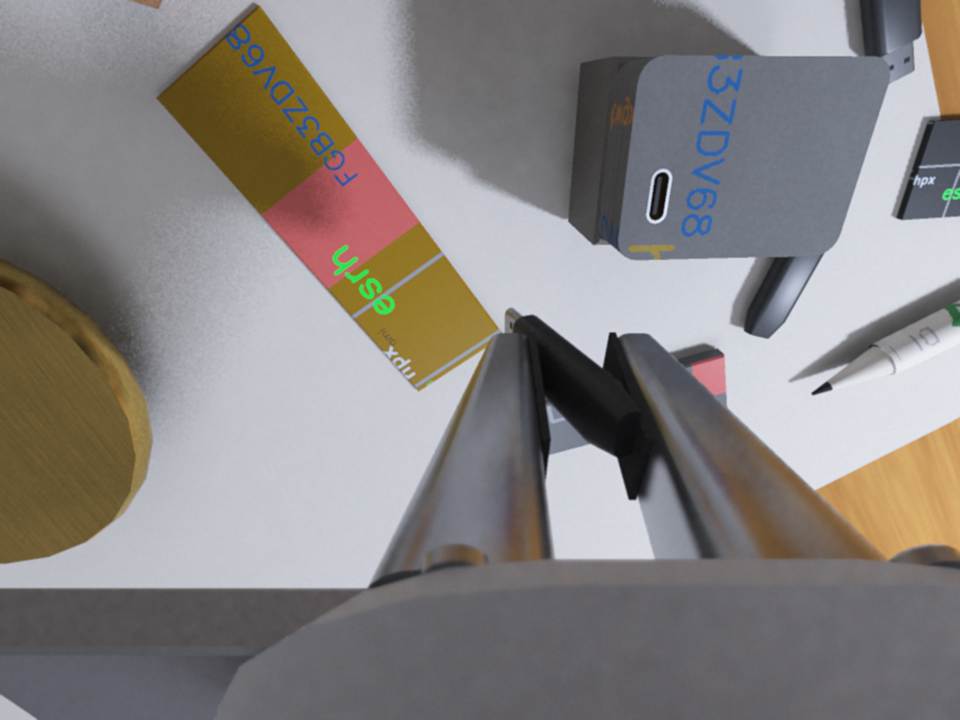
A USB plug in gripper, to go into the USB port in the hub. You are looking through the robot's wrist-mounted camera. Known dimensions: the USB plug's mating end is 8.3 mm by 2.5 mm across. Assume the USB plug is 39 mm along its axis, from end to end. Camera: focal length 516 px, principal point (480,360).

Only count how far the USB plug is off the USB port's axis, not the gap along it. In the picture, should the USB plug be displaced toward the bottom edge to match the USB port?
No

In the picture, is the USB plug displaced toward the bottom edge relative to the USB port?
Yes

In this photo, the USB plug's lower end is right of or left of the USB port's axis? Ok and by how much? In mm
26.8 mm left

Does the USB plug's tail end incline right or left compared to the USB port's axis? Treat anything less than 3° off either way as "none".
Right

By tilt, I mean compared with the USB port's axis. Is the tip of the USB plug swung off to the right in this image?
No.

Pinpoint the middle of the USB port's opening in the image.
(658,196)

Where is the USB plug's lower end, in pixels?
(509,326)

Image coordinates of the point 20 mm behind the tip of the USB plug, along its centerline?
(558,371)

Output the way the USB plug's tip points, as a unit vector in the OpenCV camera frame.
[-0.36, -0.43, 0.83]

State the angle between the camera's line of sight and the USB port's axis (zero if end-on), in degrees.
25.1

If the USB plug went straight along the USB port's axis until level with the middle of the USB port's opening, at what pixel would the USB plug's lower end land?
(509,325)

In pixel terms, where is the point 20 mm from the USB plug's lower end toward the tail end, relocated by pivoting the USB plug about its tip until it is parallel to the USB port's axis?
(526,375)

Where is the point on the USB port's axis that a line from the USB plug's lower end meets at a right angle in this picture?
(659,197)
